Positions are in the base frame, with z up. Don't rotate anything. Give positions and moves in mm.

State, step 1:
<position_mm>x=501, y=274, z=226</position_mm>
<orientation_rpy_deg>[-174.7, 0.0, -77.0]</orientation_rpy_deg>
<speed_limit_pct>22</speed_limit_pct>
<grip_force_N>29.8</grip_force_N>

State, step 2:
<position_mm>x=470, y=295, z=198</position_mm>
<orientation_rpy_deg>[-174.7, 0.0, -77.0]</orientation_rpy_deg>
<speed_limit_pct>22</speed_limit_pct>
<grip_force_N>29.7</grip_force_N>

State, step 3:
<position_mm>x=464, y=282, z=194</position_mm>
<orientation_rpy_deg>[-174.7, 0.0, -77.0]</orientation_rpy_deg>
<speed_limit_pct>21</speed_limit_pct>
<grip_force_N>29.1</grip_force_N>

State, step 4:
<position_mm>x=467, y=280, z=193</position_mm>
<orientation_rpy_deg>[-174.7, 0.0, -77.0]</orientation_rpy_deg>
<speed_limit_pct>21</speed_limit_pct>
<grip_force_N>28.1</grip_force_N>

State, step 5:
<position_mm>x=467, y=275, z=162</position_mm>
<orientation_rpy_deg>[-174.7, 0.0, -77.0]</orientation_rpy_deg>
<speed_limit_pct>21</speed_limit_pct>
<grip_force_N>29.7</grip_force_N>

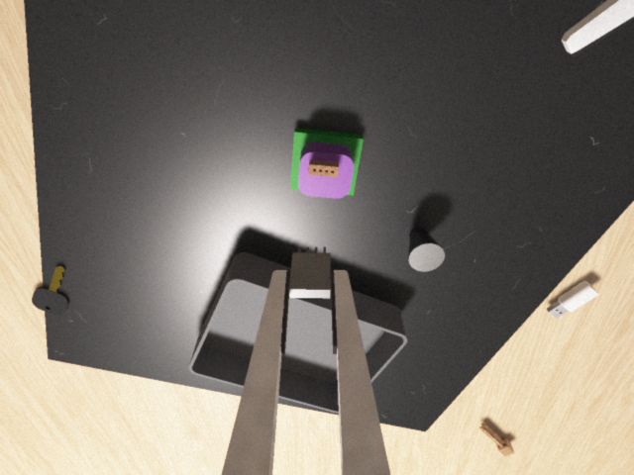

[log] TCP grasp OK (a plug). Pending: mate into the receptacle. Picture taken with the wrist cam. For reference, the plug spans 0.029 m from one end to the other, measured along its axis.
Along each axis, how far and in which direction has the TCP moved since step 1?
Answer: x=-34, y=1, z=-64
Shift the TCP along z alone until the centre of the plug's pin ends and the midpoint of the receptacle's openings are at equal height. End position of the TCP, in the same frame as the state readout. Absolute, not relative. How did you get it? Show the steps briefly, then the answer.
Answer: Now at x=467, y=275, z=162
Move by x=0, y=0, z=-79
x: 467 + 0 = 467
y: 275 + 0 = 275
z: 162 - 79 = 83
Final answer: x=467, y=275, z=83
